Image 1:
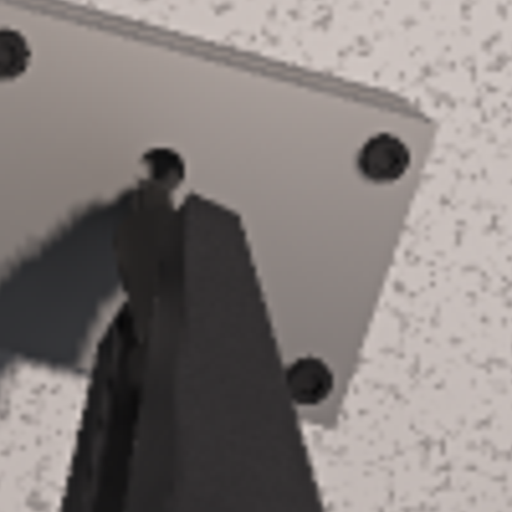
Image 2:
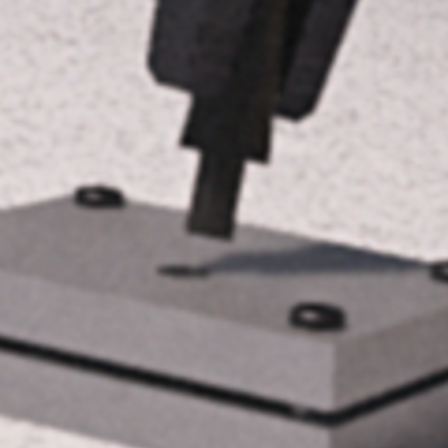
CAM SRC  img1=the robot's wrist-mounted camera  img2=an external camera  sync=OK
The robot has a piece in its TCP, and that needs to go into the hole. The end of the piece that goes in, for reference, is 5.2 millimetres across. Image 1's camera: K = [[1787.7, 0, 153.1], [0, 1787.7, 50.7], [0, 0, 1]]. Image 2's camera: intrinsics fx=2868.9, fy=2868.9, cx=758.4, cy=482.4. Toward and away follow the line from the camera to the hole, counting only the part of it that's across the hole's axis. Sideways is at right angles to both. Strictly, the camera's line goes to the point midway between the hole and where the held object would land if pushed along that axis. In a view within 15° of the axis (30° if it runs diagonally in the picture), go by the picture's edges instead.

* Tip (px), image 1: (151, 203)
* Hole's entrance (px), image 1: (160, 171)
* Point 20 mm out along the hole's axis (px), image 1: (189, 222)
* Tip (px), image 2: (207, 237)
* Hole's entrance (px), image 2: (184, 272)
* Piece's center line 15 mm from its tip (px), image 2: (234, 100)
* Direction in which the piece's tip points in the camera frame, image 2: [-0.20, 0.98, 0.05]
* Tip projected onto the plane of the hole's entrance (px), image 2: (206, 268)
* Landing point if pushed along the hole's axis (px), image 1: (147, 195)

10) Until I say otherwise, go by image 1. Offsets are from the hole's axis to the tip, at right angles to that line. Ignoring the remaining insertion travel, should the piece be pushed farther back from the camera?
No.

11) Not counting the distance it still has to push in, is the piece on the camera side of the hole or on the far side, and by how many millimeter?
On the far side, 2 mm.

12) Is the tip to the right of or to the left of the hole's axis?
Left

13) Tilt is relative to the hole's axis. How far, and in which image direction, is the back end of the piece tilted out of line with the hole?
10° to the left

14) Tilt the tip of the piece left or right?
Left

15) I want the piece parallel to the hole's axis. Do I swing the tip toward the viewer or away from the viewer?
Away

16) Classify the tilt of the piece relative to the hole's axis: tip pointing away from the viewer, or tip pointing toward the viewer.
Toward
